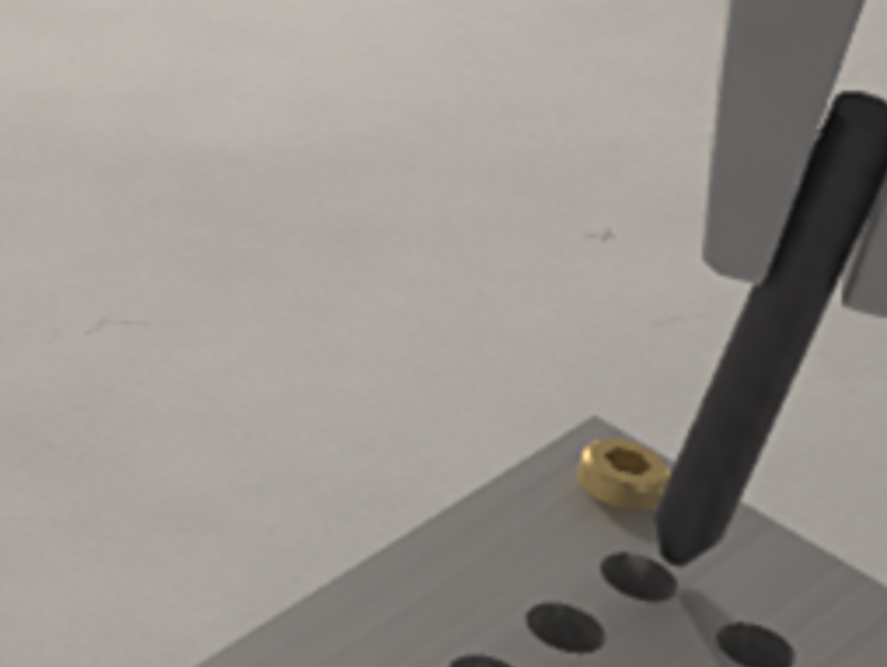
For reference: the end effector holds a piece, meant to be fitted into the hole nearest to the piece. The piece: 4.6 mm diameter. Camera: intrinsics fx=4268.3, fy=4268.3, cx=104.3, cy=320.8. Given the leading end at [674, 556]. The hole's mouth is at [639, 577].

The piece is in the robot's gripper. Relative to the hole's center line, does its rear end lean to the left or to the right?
right

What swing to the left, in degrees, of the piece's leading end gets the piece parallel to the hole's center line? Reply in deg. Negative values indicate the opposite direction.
-4

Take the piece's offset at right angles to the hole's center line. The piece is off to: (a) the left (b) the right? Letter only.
b

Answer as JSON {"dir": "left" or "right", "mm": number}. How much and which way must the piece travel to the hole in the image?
{"dir": "left", "mm": 2}

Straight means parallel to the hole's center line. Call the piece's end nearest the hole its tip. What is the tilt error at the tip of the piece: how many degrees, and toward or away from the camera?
2° away from the camera

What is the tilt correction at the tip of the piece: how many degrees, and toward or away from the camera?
2° toward the camera

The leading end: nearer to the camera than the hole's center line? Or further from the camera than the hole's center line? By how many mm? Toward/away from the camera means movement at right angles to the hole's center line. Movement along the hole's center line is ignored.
further, 2 mm

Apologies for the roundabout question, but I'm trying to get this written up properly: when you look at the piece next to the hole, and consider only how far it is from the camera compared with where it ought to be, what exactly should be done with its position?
Move it closer to the camera

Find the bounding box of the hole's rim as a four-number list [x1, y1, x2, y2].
[599, 552, 678, 602]

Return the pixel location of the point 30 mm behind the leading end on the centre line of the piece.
[845, 170]

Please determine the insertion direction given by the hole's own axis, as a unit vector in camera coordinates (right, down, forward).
[-0.21, 0.83, 0.52]

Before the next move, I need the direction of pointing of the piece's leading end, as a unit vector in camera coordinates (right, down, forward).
[-0.26, 0.79, 0.55]

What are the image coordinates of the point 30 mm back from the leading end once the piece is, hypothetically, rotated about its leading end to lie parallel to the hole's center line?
[817, 152]

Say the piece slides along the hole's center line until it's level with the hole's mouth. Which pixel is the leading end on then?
[669, 570]
